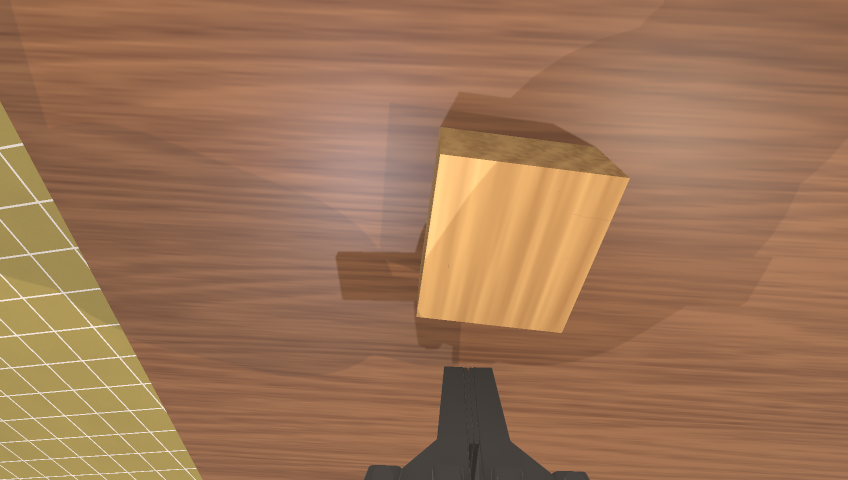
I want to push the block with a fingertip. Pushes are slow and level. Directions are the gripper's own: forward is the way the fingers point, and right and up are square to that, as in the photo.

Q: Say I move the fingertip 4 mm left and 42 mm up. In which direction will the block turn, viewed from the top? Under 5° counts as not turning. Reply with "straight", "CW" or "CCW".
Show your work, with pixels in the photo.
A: The push goes from (466, 389) to (457, 286).
In the photo, it goes mostly up.
The center of mass is at (503, 234). Projected to the push's height, it's at (506, 245).
The push's line passes left of the center of mass.
Pushing up, left of the center of mass, turns it clockwise.
Answer: CW

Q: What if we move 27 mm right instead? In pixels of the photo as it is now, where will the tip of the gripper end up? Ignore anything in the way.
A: (554, 390)

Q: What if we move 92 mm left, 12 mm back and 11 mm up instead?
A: (143, 390)

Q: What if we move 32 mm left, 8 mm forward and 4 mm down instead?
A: (370, 374)

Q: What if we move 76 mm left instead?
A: (229, 383)
